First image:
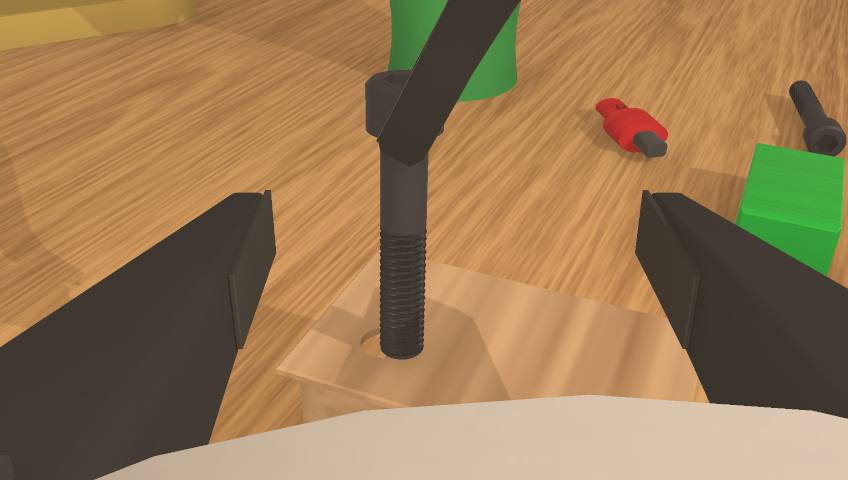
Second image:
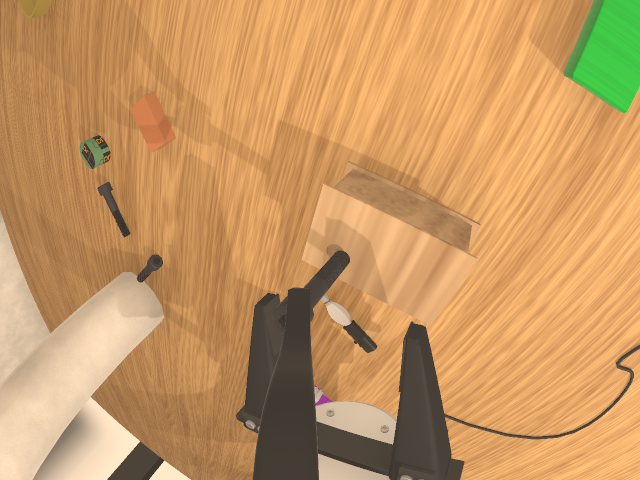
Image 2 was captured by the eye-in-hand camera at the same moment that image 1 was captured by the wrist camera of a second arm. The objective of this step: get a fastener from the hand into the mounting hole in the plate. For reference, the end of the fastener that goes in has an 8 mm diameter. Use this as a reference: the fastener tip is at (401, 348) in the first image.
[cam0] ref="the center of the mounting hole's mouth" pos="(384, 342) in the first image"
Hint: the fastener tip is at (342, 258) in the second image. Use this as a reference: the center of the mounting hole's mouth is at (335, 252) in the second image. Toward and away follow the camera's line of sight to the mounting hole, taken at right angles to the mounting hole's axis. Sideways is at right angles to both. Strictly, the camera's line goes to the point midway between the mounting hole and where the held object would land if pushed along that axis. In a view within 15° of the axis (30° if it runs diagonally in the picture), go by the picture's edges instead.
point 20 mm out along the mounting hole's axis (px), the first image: (383, 250)
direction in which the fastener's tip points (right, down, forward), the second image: [0.42, -0.40, 0.81]
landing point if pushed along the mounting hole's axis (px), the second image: (342, 257)
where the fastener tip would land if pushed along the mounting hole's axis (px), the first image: (401, 350)
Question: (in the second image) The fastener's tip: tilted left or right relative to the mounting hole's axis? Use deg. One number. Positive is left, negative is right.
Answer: -3
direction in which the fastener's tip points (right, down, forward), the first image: [-0.02, 0.90, 0.44]
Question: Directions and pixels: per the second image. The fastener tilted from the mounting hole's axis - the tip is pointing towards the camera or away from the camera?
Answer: away
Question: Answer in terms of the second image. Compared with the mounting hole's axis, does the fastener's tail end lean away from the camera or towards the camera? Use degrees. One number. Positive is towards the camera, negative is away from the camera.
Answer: 5
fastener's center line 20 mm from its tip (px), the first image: (403, 248)
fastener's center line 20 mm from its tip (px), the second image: (323, 280)
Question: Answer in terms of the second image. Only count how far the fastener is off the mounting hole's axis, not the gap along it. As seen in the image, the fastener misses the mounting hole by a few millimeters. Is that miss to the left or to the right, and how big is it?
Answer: To the right, 3.8 mm
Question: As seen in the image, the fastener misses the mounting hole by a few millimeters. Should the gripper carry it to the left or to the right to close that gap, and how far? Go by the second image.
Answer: To the left, 3.8 mm
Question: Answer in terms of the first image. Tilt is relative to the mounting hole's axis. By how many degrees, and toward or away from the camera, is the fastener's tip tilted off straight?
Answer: 6 degrees, toward the camera.
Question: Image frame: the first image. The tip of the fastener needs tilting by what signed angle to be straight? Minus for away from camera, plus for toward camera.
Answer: -6°
